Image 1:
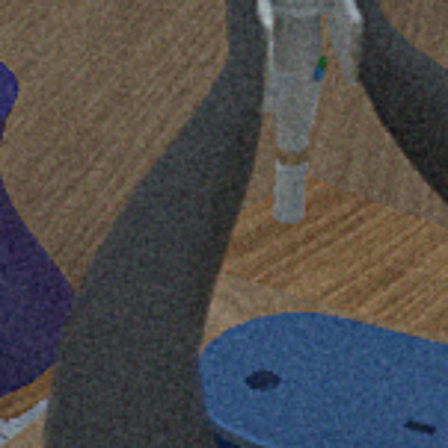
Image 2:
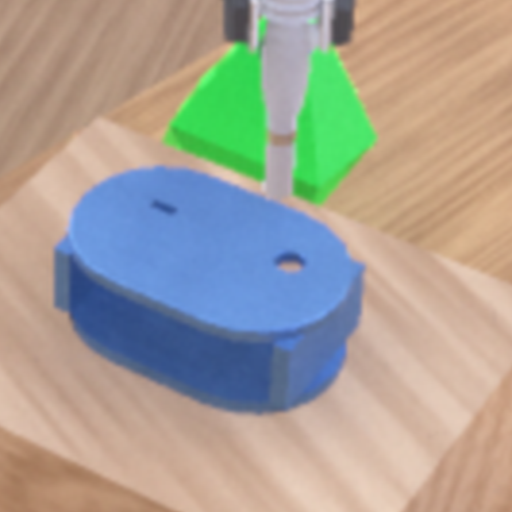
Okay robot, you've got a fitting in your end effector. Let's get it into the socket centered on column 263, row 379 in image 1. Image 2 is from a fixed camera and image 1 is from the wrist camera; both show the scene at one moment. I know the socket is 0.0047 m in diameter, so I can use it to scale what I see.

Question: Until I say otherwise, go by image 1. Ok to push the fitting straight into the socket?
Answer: No. Shift the fitting 2.2 mm to the left and 11.0 mm nearer to the camera. Then push it straight in.
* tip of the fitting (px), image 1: [288, 215]
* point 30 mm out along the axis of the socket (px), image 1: [271, 217]
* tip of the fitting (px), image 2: [278, 190]
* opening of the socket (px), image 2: [290, 260]
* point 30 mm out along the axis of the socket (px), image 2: [300, 108]
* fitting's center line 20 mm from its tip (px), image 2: [284, 83]
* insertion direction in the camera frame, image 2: [0.00, 0.81, 0.58]
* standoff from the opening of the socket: 22.8 mm
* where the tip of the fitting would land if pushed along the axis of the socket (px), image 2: [271, 305]
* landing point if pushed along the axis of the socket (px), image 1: [281, 333]
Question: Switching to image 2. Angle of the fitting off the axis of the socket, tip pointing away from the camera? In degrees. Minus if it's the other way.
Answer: 0
